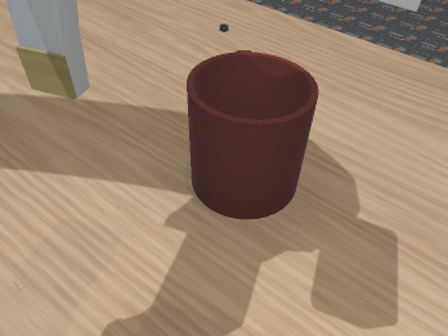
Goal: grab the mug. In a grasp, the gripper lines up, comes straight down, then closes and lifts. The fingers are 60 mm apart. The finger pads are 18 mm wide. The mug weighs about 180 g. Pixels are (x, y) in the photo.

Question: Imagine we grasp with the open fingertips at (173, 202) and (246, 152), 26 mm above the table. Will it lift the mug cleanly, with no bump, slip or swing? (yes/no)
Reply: yes
